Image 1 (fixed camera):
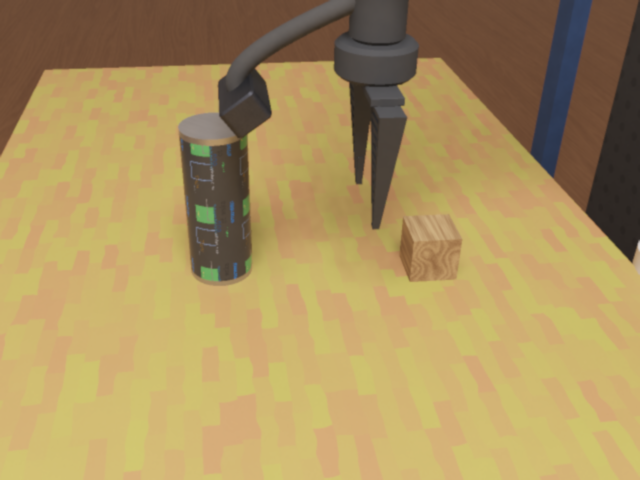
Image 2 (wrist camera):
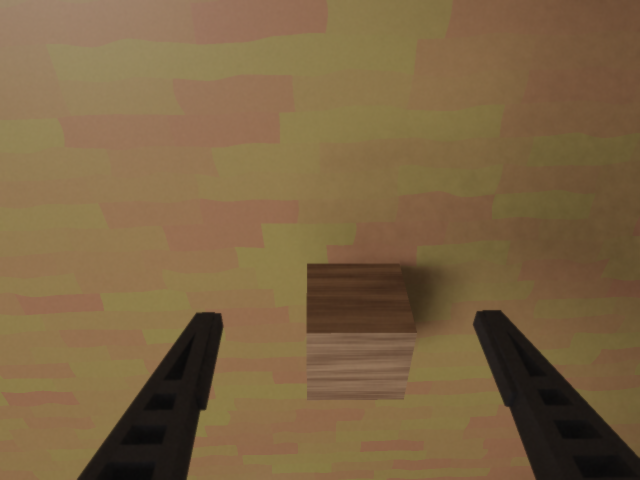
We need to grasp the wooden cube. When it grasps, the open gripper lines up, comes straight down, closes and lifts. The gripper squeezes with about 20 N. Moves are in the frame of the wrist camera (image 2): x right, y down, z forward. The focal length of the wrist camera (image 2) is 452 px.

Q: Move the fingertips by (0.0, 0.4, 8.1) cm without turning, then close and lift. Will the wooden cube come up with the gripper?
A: Yes.

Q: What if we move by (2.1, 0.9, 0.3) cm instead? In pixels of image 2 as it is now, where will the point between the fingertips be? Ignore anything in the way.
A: (425, 347)

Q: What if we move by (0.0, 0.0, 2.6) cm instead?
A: (343, 304)
